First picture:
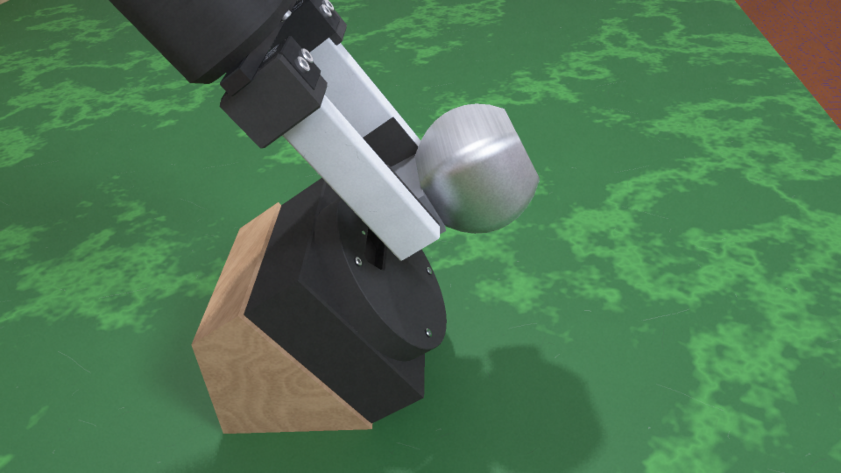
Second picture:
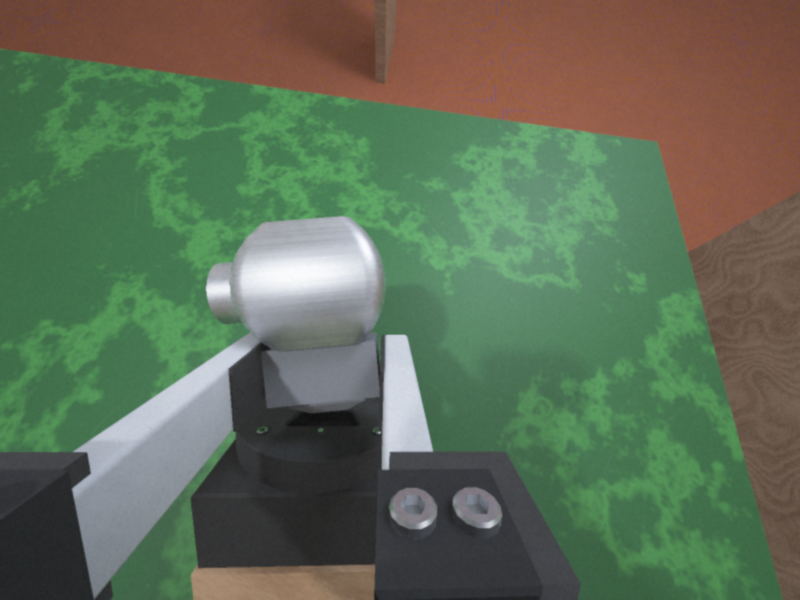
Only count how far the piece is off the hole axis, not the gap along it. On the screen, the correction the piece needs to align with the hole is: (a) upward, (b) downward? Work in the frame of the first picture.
(b) downward

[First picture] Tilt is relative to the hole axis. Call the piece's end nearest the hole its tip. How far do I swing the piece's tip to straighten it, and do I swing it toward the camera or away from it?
9°, away from the camera

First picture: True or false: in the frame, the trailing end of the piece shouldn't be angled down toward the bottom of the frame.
True

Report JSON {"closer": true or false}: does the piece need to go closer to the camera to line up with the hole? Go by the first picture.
{"closer": false}

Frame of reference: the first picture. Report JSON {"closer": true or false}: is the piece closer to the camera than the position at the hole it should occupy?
{"closer": true}

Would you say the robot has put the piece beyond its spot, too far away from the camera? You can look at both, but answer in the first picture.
No
